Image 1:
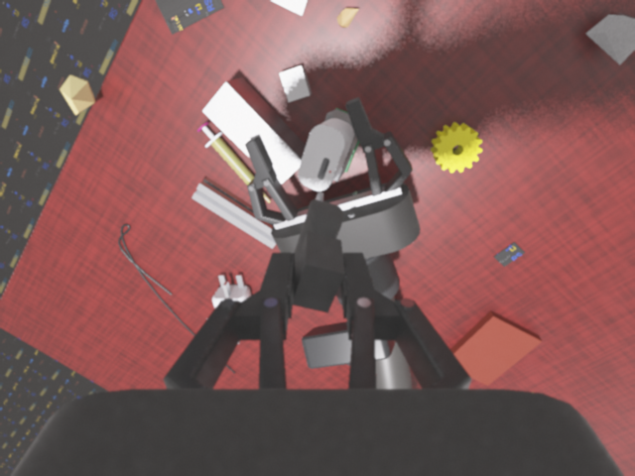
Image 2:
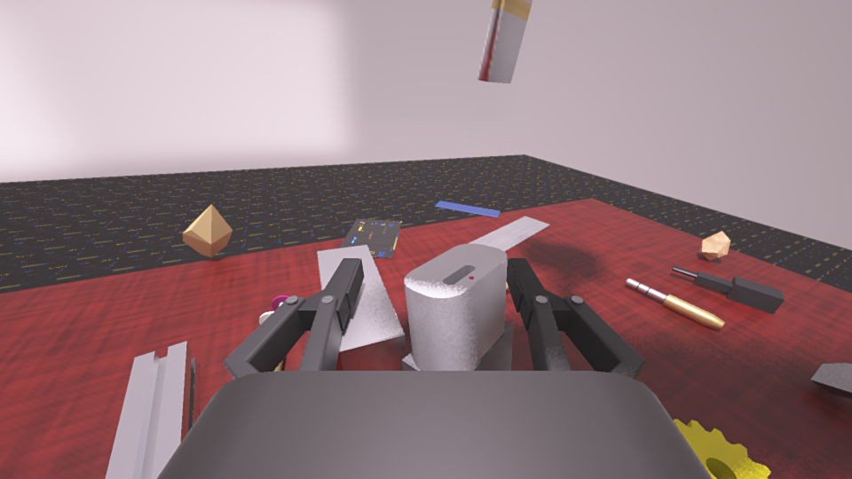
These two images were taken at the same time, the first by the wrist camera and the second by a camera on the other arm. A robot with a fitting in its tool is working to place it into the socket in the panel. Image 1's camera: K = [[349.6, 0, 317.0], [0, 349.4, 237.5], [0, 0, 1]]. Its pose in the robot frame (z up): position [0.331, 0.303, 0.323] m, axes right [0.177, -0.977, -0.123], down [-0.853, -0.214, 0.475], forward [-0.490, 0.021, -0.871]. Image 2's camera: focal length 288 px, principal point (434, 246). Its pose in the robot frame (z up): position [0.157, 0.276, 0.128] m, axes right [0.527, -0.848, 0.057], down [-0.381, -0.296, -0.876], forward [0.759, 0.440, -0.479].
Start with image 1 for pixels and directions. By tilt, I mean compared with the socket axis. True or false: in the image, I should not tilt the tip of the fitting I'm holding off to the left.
True
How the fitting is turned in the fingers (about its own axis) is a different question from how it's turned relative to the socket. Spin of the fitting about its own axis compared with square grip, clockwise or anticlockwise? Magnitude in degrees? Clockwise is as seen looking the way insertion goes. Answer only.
clockwise, 16.9°
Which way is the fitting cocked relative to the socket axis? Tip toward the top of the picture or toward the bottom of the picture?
up
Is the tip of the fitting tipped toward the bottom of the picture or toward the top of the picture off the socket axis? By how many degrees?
up, 6.0°
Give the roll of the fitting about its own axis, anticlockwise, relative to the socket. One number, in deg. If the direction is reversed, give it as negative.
1.7
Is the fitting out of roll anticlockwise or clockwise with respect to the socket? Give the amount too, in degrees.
anticlockwise, 1.7°
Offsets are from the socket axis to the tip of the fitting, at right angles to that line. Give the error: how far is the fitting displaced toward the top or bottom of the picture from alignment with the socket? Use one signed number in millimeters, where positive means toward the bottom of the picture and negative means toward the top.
+3.7 mm
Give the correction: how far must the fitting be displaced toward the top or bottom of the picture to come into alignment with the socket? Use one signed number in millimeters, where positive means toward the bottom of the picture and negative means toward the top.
-3.7 mm
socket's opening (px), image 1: (323, 169)
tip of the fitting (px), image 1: (317, 203)
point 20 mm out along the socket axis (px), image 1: (316, 175)
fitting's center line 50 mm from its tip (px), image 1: (317, 249)
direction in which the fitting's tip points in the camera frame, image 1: [0.00, -0.53, 0.85]
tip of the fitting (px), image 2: (494, 81)
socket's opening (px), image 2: (459, 274)
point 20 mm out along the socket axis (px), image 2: (458, 227)
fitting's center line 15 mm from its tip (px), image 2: (510, 14)
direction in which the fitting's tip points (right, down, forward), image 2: [-0.15, 0.82, 0.56]
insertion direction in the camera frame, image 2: [0.06, 0.92, 0.39]
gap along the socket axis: 65.7 mm
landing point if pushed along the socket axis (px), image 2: (491, 283)
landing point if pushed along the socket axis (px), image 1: (340, 174)
